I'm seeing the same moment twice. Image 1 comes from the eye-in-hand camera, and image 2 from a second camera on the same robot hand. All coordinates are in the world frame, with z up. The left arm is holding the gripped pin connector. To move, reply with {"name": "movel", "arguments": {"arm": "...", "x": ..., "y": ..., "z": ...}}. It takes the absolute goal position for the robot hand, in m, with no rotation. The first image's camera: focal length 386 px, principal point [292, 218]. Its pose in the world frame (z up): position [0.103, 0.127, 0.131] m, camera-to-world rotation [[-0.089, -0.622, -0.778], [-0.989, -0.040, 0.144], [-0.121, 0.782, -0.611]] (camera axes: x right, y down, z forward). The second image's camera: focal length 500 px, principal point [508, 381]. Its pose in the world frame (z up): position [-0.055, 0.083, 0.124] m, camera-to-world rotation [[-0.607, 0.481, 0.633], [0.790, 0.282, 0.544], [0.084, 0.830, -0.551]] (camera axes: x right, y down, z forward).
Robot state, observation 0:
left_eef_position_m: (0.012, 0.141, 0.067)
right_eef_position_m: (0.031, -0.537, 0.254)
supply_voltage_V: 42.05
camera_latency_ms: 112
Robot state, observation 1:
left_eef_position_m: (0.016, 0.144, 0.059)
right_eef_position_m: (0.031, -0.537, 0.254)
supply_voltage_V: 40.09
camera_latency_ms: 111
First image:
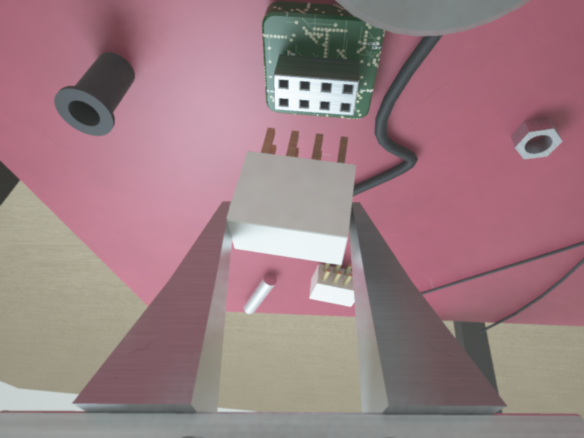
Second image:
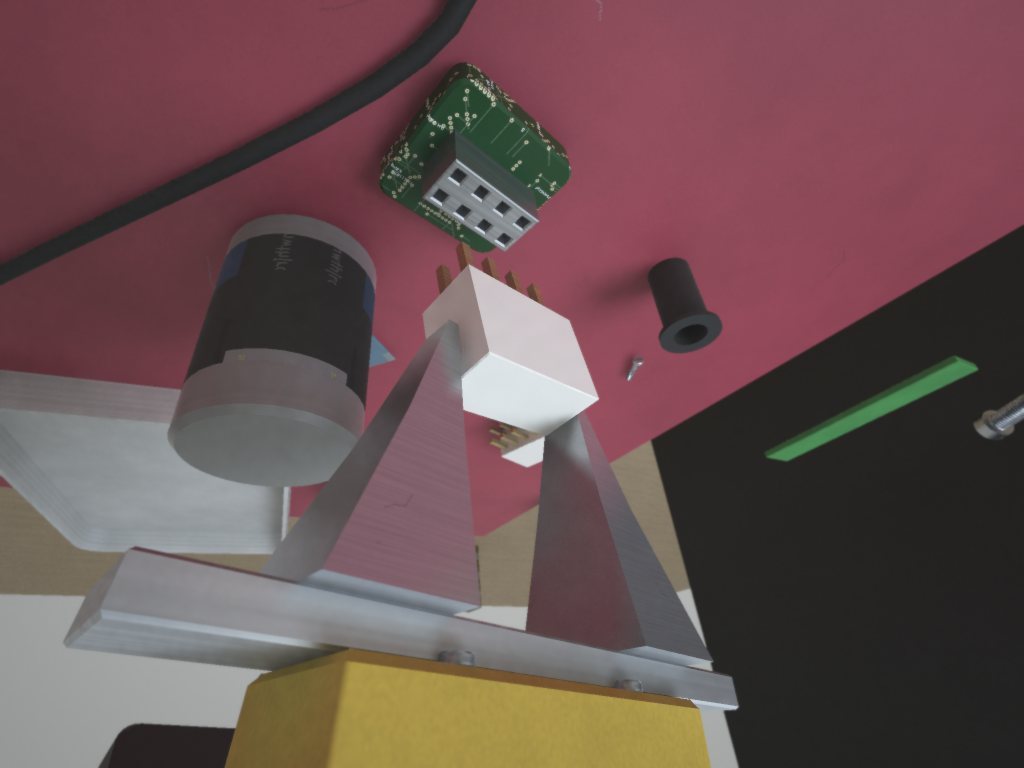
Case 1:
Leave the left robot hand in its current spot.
{"name": "movel", "arguments": {"arm": "left", "x": 0.016, "y": 0.144, "z": 0.059}}
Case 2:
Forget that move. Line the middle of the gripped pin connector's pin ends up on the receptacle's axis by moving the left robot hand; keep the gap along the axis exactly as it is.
{"name": "movel", "arguments": {"arm": "left", "x": 0.016, "y": 0.144, "z": 0.059}}
